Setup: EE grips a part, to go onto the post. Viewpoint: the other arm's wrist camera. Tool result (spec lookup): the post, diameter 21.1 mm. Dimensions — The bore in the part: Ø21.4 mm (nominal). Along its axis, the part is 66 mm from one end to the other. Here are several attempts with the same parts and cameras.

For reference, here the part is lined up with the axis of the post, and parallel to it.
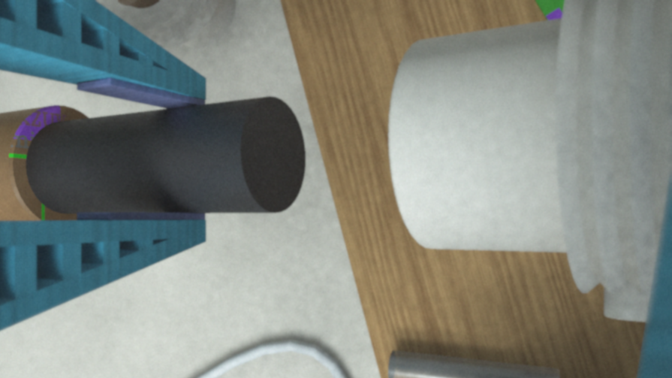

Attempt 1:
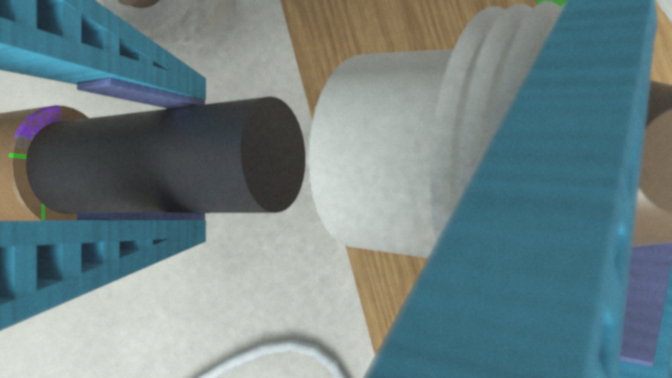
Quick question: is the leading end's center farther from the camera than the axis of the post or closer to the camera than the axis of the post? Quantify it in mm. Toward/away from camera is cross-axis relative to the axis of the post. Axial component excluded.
2.0 mm farther
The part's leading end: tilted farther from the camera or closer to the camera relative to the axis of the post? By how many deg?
5° farther
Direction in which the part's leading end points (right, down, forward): [-0.80, -0.10, 0.59]

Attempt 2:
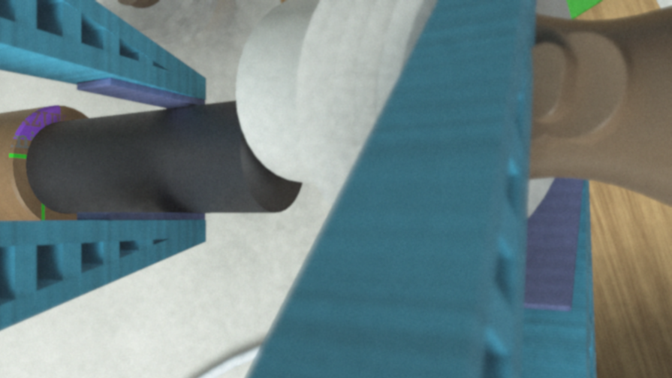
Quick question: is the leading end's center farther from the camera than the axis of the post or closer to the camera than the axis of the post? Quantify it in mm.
4.2 mm farther
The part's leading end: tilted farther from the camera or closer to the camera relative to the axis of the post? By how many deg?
19° farther
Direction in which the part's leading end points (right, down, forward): [-0.63, -0.17, 0.76]

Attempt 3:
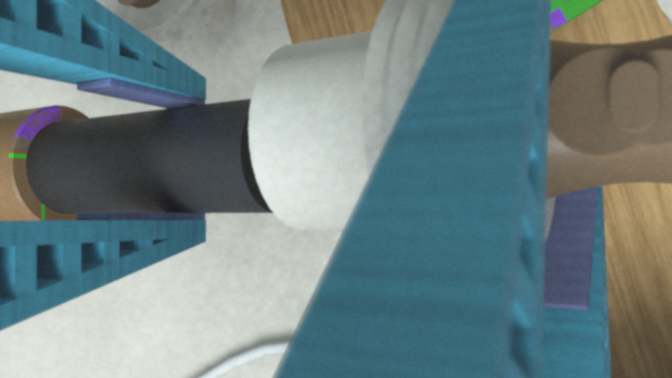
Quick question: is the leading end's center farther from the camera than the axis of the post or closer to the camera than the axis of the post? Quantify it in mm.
0.5 mm farther
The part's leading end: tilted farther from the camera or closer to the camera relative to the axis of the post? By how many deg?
0°
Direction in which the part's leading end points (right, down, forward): [-0.84, 0.00, 0.54]

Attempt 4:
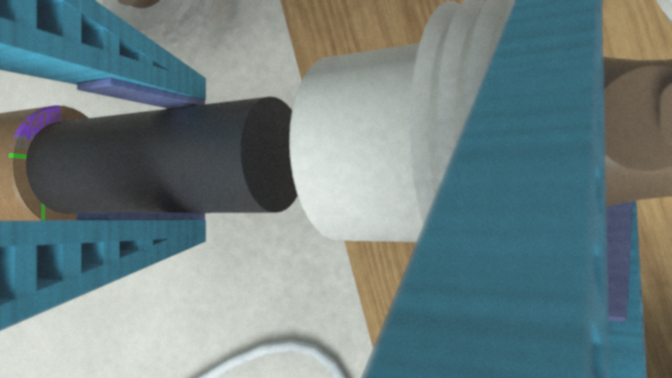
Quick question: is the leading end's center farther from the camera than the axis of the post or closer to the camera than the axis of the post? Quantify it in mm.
4.8 mm farther
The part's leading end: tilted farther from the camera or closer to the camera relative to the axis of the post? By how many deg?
0°
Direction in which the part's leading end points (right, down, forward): [-0.84, 0.00, 0.54]

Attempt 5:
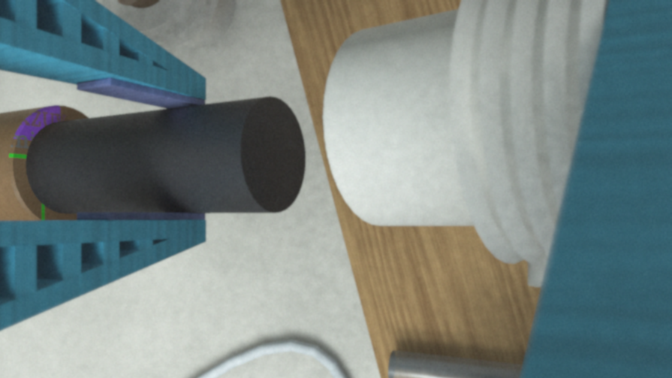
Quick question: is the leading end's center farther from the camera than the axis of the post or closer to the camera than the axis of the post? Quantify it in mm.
2.1 mm farther
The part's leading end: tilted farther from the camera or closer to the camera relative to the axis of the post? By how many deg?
5° farther
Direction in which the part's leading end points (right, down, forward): [-0.79, 0.01, 0.62]

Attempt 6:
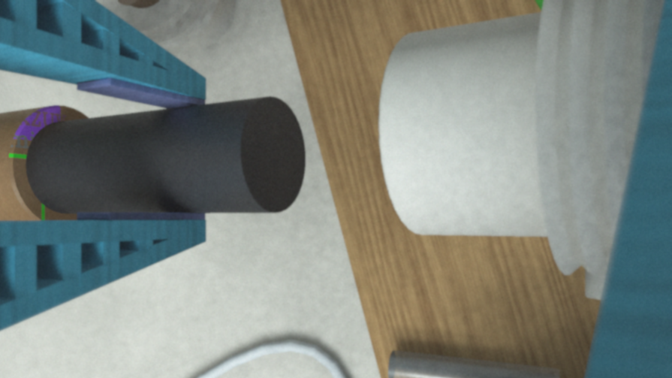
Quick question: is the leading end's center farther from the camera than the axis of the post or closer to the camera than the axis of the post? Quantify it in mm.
3.1 mm farther
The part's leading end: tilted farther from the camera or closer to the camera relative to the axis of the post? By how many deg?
0°
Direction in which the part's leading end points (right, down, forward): [-0.84, 0.00, 0.54]

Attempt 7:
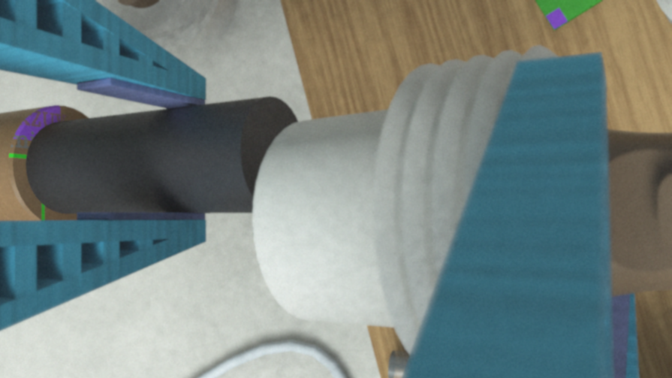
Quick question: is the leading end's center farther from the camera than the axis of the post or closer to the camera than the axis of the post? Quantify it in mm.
6.9 mm closer
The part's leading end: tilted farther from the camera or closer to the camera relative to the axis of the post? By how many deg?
3° farther
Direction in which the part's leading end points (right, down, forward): [-0.82, 0.02, 0.58]
